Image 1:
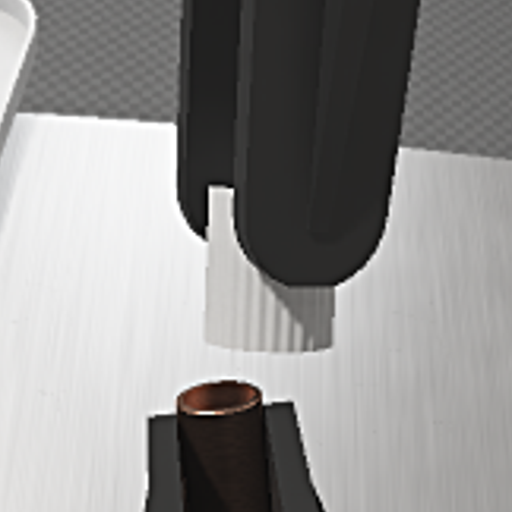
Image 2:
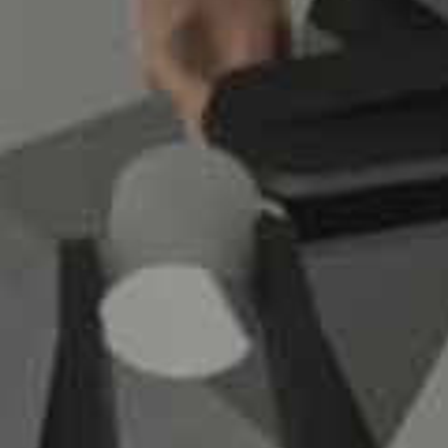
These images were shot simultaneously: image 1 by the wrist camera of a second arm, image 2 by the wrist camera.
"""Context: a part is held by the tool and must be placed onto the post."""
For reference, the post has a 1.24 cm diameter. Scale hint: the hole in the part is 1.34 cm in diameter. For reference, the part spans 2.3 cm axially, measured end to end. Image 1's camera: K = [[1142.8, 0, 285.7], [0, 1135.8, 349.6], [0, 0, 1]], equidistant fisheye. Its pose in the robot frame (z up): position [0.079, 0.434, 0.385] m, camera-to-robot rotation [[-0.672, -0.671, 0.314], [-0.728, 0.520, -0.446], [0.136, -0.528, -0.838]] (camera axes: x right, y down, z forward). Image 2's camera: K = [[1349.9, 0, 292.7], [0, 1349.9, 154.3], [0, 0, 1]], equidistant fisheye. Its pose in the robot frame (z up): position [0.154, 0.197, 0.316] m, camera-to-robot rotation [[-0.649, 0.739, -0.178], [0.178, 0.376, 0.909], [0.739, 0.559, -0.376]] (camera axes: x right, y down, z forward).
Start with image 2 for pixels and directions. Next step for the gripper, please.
Tilt the part's back end 7° right and 11° to the far side, pivoting on its leading end. Move the part 7.4 mm right and 11.9 mm to the far side. Then push it straight on.
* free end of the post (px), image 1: [218, 396]
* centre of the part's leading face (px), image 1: [268, 342]
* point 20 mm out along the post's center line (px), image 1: [204, 260]
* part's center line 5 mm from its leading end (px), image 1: [269, 309]
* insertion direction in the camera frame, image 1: [0.07, 0.94, 0.34]
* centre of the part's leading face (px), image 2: [186, 200]
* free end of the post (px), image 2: [245, 228]
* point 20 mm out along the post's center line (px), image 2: [264, 346]
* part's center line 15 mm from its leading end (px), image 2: [181, 278]
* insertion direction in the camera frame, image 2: [-0.15, -0.75, 0.65]
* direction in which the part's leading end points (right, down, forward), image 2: [-0.02, -0.62, 0.79]
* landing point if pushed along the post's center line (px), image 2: [184, 182]
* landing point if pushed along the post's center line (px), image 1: [269, 362]

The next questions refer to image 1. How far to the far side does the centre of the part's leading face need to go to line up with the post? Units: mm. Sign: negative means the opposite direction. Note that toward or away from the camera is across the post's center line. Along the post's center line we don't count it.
-11.6

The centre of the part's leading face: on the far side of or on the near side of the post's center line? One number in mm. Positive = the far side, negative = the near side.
11.6
